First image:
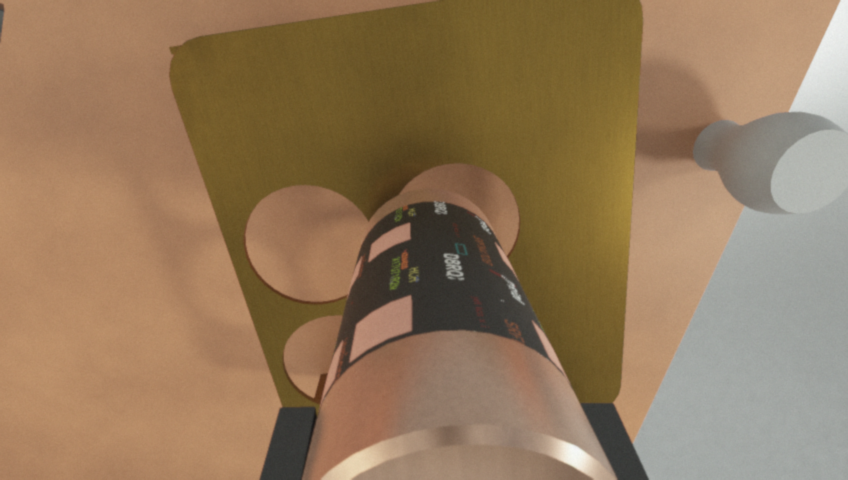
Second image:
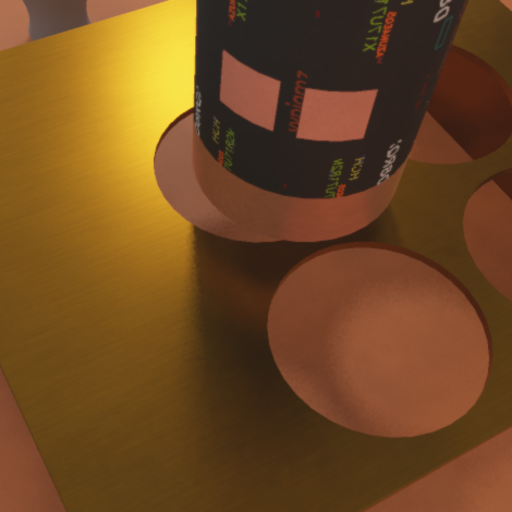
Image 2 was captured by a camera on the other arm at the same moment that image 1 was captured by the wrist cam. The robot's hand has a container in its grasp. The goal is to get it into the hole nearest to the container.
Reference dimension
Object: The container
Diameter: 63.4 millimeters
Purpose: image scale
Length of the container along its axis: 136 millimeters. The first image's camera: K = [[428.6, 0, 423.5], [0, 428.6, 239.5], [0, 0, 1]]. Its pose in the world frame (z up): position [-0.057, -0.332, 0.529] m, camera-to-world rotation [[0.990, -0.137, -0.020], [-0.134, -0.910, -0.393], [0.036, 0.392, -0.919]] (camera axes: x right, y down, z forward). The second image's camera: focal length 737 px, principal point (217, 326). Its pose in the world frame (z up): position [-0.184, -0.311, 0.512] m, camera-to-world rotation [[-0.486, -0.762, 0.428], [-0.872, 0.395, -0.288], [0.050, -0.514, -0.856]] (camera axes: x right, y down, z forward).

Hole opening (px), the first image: (455, 228)
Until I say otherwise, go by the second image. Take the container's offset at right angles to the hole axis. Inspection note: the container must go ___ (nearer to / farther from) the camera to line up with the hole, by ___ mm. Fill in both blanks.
Farther from, 7.9 mm
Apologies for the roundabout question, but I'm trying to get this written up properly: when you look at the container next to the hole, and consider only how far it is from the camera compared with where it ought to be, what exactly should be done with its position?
Move it farther from the camera
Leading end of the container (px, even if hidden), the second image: (294, 163)
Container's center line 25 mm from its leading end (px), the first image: (431, 276)
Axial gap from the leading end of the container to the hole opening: 10.9 mm
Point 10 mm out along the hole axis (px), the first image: (457, 236)
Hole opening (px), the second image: (252, 163)
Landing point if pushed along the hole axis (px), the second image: (289, 187)
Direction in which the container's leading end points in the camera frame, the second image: [-0.05, 0.51, 0.86]
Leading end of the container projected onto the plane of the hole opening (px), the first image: (427, 242)
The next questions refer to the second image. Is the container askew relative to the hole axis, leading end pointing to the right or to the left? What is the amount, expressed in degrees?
0 degrees
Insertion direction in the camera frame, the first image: [-0.04, -0.39, 0.92]
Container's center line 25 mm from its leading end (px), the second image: (306, 101)
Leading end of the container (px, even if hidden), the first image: (428, 251)
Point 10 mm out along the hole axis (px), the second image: (255, 141)
